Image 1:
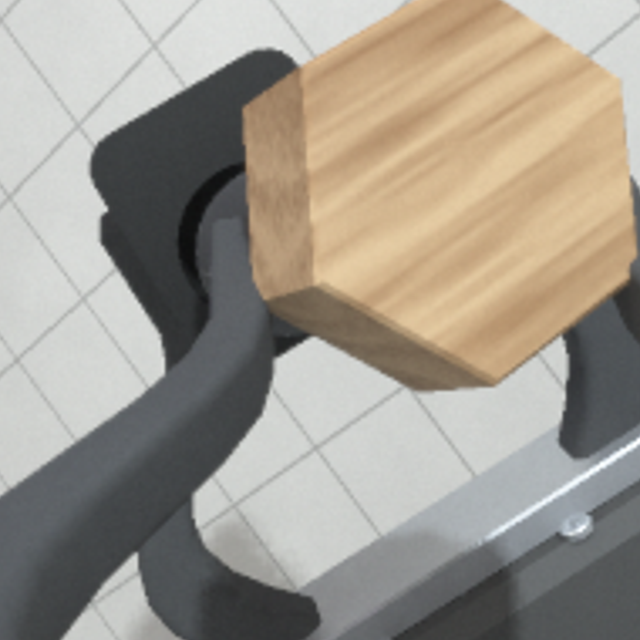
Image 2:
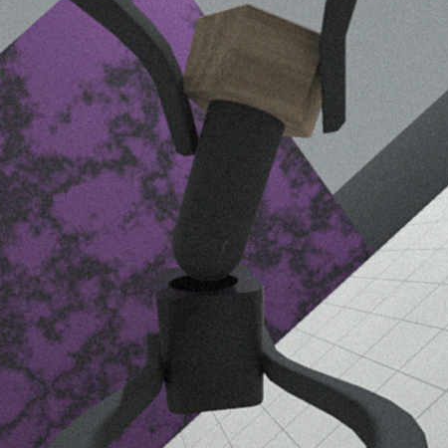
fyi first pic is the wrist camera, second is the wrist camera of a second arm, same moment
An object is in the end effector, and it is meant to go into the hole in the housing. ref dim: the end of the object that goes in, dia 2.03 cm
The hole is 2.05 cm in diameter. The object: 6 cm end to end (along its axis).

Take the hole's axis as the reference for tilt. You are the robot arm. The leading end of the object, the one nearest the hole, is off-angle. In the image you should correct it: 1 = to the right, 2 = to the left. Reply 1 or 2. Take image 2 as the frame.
1
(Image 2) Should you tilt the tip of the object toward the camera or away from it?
away
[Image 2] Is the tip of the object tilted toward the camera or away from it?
toward
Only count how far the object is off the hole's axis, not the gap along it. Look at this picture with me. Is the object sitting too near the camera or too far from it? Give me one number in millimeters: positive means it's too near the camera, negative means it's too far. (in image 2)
+1.7 mm
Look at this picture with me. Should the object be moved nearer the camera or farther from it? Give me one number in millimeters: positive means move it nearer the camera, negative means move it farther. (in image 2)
-1.7 mm
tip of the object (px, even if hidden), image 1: (256, 260)
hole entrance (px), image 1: (260, 241)
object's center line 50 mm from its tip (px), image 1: (431, 192)
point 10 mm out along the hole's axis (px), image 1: (264, 249)
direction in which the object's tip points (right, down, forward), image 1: [-0.42, 0.16, 0.90]
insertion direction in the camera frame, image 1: [-0.15, -0.06, 0.99]
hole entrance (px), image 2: (203, 281)
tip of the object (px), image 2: (197, 278)
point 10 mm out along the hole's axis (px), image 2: (201, 247)
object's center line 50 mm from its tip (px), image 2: (255, 87)
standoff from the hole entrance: 1.5 mm
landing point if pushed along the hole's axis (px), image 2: (198, 283)
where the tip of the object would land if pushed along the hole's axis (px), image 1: (255, 258)
